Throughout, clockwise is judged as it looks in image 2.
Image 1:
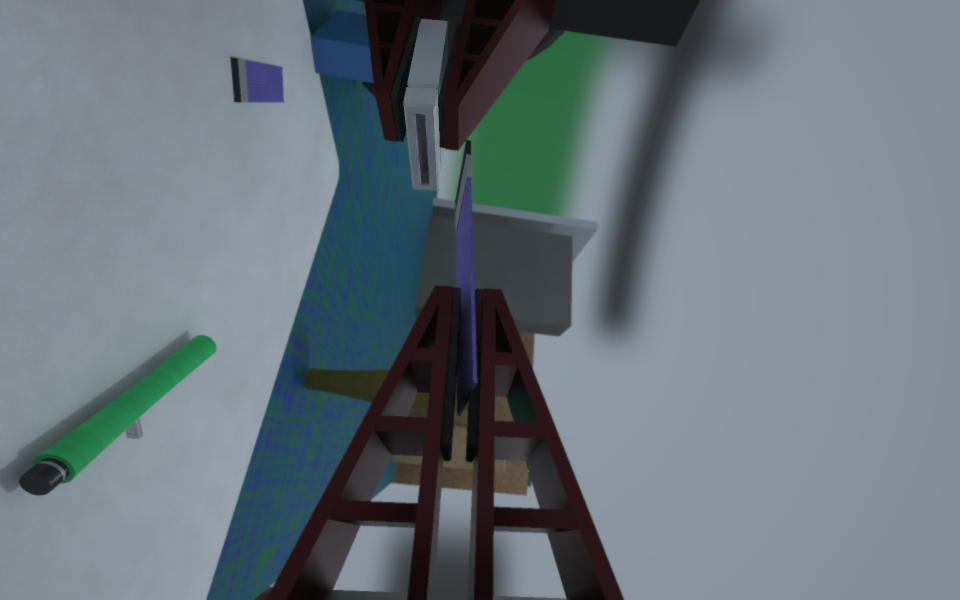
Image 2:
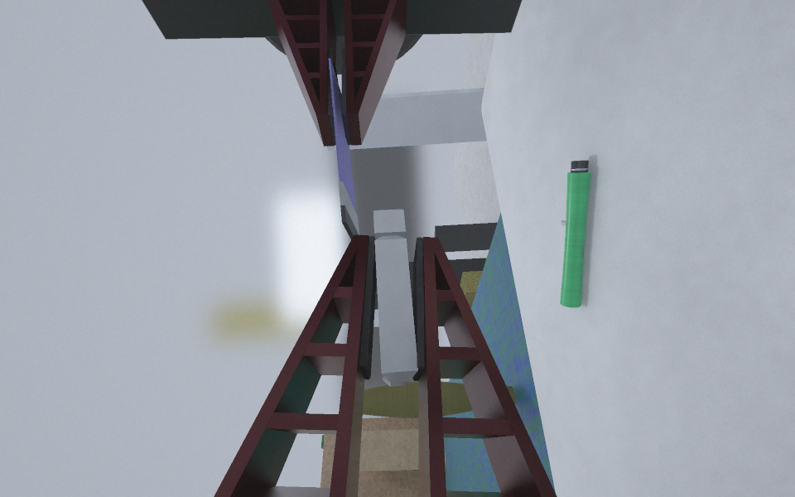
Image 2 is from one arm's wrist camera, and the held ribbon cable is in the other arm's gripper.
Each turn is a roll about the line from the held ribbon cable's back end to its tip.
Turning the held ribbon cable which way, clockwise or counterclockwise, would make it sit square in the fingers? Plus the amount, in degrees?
7 degrees clockwise

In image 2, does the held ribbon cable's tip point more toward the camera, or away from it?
Toward
